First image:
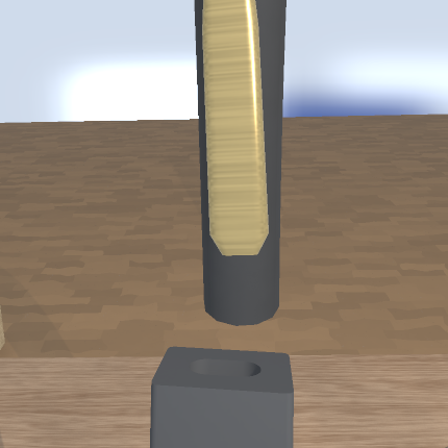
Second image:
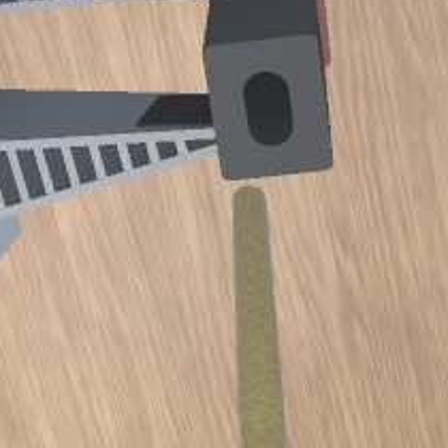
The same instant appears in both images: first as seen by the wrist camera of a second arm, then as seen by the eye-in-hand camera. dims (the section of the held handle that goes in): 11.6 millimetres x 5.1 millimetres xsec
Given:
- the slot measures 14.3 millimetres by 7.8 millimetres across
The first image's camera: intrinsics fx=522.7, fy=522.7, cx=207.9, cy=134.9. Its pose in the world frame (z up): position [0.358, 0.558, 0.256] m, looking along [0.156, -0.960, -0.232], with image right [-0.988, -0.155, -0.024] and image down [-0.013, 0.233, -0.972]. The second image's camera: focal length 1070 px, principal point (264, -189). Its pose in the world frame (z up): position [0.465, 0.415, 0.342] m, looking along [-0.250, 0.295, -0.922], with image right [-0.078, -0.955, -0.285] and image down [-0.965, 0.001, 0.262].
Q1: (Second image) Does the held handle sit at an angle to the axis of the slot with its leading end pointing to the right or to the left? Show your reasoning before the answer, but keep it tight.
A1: Leading end at (249, 206)
30 mm back along its center line: (257, 338)
If it were straight, that would be at (243, 353)
The difference has a component of 13.0 px to the right
At about 8.08 px/mm, that's 13.0 / 8.08 = 1.6 mm
Its back end leans asin(1.6 / 30) = 3° that way, so its leading end points to the left
So: Left
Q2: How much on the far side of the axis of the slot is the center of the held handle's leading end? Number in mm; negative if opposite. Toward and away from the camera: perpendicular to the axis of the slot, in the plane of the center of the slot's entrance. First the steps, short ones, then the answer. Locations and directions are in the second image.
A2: The second image: leading end at (249, 206), slot at (268, 109)
The first image: leading end at (240, 254), slot at (224, 367)
Let g be the gap along the axis, d the offset away from the second image's camera, and s the offset to the right in the second image
s ≈ -2.6 mm
In the second image it looks 14.3 mm out along the axis: 0.5 g + 0.86 d + 0.01 s = 14.3
In the first image it looks 20.2 mm out along the axis: 0.93 g - 0.08 d + 0.36 s = 20.2
Solving: g = 23.0 mm, d = 3.3 mm
So: +3.3
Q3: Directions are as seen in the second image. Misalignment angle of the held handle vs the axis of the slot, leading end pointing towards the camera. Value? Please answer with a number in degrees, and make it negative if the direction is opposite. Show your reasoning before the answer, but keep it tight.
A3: If it were straight, the held handle would be seen about 35° from end-on
It's seen about 31° from end-on
Its back end leans 35 - 31 = 4° nearer to the camera, so its leading end points further from the camera
So: -4
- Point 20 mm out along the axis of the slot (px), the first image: (226, 266)
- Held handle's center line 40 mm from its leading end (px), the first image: (231, 53)
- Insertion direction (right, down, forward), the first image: [-0.02, 1.00, -0.04]
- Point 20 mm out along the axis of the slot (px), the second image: (267, 177)
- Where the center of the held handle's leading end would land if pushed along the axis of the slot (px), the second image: (252, 125)
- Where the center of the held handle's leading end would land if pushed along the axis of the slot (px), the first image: (237, 374)
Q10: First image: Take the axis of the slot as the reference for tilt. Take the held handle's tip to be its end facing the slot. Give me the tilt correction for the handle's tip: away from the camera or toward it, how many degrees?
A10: Away from the camera, 4°
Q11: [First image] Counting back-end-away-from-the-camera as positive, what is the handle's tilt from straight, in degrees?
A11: 4 degrees
